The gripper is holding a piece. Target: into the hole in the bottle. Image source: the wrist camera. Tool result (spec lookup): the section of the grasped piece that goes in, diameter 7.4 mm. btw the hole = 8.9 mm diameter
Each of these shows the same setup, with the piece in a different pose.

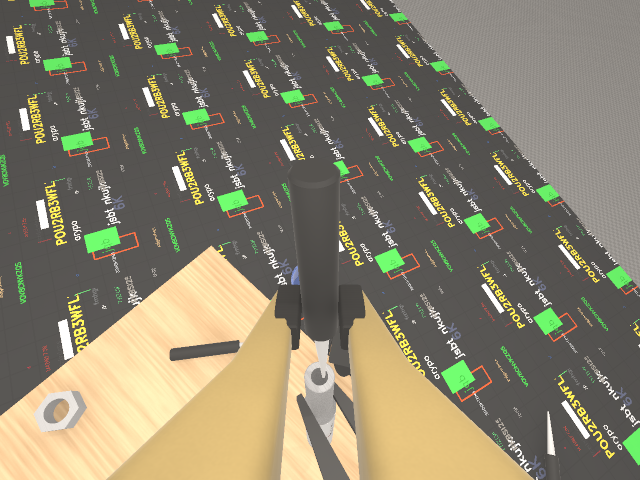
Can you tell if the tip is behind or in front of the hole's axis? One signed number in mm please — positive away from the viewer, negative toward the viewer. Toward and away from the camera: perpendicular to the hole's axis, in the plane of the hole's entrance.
-3
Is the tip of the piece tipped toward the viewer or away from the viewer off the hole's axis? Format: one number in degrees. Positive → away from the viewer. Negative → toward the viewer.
-5
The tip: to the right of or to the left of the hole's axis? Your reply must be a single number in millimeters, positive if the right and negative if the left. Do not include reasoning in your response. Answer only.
2
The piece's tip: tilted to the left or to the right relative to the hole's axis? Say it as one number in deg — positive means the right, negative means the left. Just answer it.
2
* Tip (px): (323, 376)

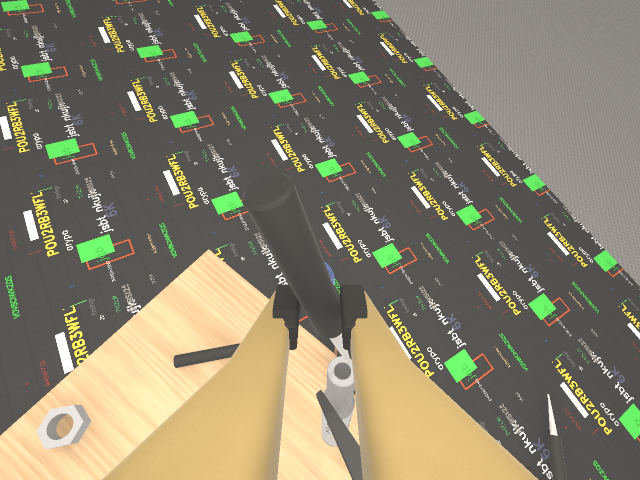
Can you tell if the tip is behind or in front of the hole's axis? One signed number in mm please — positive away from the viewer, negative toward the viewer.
1
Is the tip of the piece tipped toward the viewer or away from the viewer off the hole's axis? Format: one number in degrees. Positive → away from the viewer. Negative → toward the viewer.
3
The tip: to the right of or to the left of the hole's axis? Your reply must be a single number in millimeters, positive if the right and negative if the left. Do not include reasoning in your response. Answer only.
3
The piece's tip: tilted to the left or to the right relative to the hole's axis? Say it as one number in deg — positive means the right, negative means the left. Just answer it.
13
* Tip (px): (349, 364)

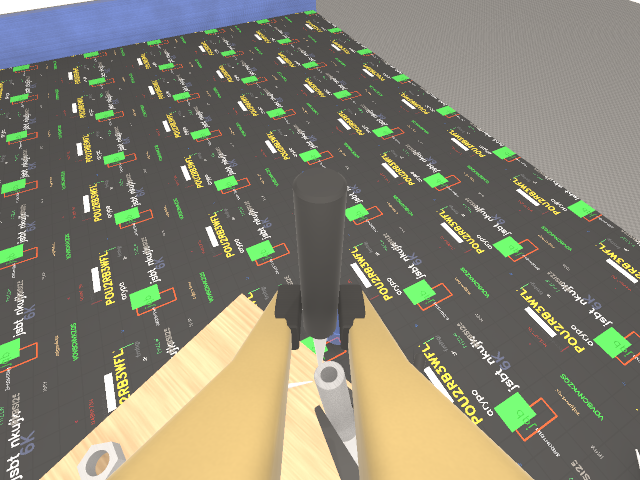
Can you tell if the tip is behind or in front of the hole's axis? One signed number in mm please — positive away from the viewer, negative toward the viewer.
1
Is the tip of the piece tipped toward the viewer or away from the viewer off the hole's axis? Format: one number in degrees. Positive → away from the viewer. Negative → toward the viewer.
13
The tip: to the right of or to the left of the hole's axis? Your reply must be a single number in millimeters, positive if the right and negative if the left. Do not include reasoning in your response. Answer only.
-3
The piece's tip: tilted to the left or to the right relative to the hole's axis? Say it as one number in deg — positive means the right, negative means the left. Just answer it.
-6
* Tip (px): (319, 366)

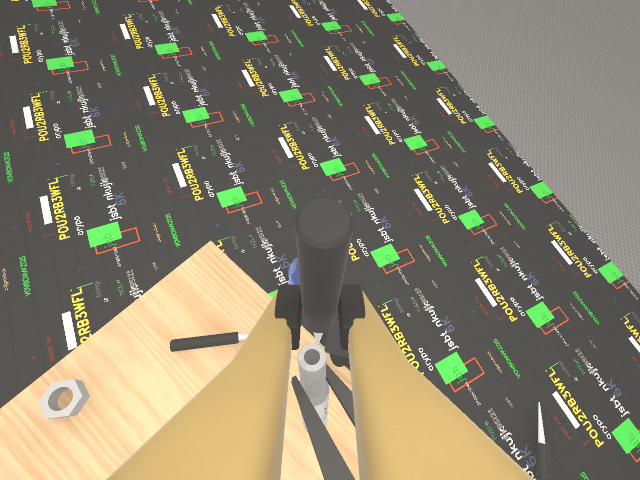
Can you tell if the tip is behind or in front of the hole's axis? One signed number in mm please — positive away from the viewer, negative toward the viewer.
3
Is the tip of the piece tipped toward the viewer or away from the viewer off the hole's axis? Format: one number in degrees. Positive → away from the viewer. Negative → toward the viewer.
12
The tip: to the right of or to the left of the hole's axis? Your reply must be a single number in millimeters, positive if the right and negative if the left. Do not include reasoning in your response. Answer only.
3
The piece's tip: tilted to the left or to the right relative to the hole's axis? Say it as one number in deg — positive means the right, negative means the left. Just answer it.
-1
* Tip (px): (317, 342)

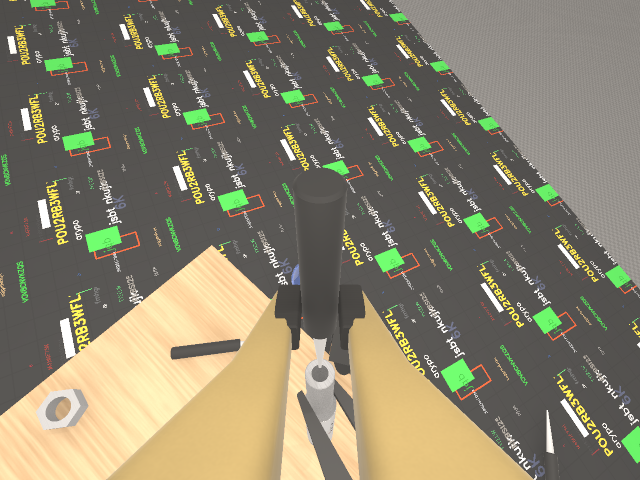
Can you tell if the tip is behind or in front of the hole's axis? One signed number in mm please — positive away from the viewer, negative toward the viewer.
0
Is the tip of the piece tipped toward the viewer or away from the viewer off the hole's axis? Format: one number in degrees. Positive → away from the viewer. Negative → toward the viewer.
0
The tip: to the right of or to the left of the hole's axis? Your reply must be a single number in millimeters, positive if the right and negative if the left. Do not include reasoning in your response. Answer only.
0
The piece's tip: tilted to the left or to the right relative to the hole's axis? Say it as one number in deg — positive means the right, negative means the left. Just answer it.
0
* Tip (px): (319, 366)

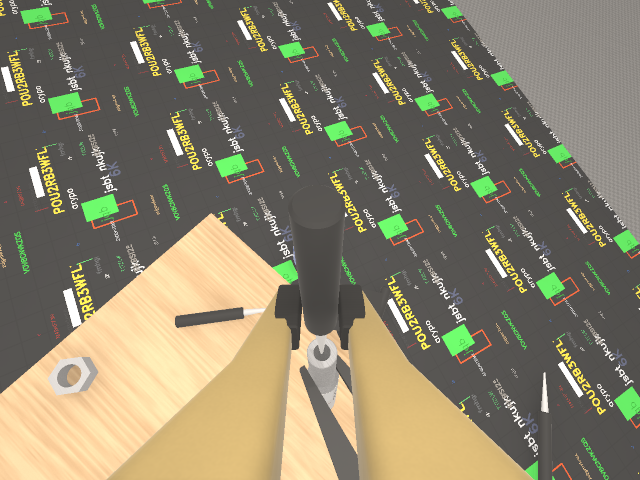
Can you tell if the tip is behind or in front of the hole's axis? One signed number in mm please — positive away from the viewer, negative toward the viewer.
0
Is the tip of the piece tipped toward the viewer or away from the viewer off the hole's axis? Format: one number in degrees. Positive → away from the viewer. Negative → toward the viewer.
0
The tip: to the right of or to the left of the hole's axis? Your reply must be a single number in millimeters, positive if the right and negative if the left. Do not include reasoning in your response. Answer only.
0
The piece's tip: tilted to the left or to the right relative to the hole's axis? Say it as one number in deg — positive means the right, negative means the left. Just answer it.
0
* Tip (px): (321, 352)

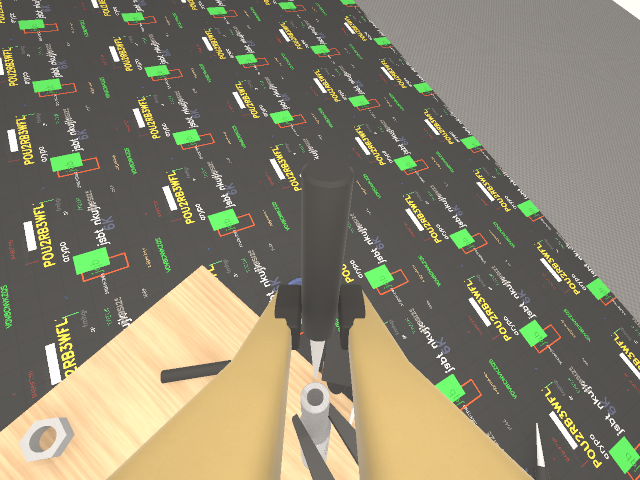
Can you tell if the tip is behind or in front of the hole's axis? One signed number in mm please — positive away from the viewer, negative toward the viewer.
3
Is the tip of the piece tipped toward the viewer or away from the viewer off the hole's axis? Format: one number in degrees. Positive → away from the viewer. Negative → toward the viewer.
-3
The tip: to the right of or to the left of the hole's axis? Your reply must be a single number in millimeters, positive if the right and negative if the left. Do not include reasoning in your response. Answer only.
0
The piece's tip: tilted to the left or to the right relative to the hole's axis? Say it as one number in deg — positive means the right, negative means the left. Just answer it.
-1
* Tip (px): (315, 377)
